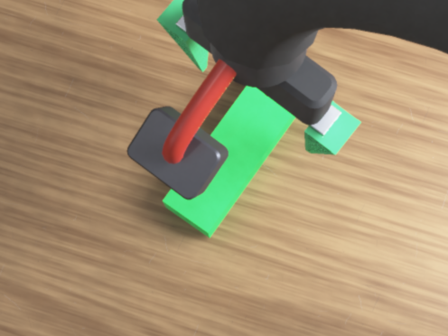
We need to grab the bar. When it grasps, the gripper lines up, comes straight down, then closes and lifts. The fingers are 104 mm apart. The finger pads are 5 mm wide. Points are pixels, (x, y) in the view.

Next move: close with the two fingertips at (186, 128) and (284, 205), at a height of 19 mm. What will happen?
It's held firmly, and lifts cleanly.
